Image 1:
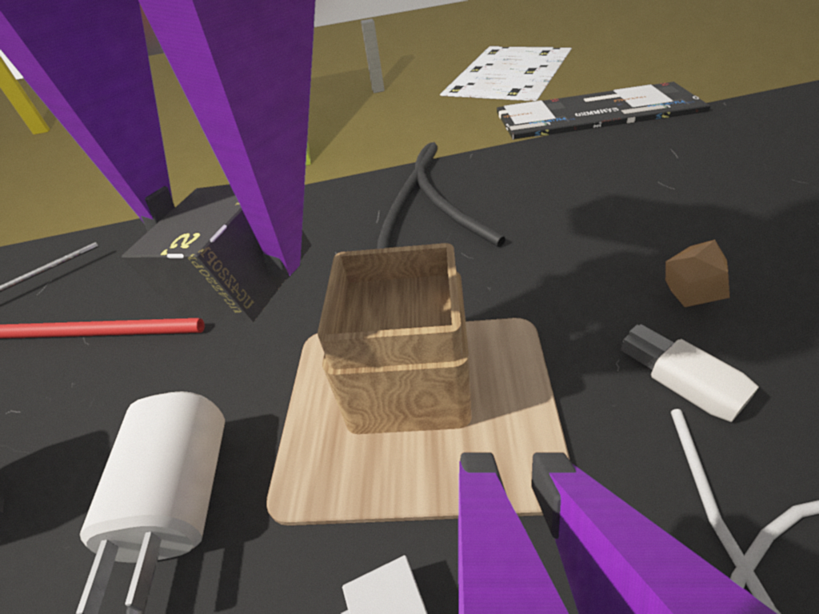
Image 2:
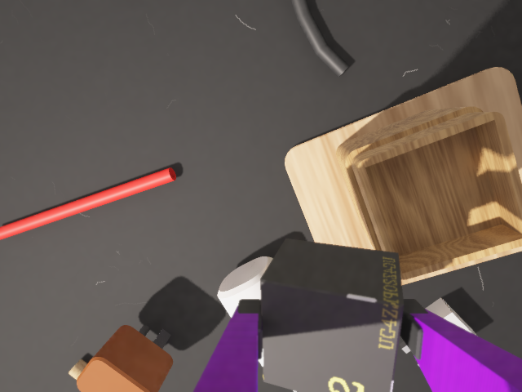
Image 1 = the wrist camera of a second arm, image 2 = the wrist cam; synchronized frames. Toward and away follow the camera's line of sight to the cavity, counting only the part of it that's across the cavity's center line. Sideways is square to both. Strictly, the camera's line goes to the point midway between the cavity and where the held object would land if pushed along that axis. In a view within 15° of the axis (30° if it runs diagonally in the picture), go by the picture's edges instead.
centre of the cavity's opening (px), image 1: (390,287)
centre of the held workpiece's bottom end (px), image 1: (247,280)
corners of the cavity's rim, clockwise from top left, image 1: (340,256), (446,247), (452,325), (325,334)
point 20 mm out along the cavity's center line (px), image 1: (381,237)
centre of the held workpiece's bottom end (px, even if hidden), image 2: (336,291)
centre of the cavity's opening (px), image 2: (445,202)
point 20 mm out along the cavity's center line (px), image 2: (478,221)
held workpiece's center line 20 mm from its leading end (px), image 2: (326,338)
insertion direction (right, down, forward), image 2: [0.13, -0.23, 0.96]
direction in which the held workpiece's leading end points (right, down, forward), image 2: [0.33, -0.30, 0.89]
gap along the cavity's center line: 15.6 mm
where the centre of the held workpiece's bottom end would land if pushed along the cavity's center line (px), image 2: (332,268)
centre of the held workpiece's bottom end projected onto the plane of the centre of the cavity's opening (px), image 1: (264,317)

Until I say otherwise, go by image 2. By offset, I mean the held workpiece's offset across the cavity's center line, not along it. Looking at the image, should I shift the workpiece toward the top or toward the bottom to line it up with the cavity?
Shift it toward the top of the image.

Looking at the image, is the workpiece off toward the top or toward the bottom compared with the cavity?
It's off toward the bottom of the image.

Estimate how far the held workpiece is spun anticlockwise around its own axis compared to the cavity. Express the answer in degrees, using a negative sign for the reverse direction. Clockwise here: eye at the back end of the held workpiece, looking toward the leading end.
-22

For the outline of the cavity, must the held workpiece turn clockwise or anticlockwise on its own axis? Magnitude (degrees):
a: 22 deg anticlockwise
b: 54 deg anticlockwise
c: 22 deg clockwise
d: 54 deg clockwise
a

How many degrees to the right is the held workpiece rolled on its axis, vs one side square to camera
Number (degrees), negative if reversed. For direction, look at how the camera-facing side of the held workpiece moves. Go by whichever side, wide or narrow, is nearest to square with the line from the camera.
-7

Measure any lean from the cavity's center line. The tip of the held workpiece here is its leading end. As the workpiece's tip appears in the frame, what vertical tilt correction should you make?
Tip tilted down

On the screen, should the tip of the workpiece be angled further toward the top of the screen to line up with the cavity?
No

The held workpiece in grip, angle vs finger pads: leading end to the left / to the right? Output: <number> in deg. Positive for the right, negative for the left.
19
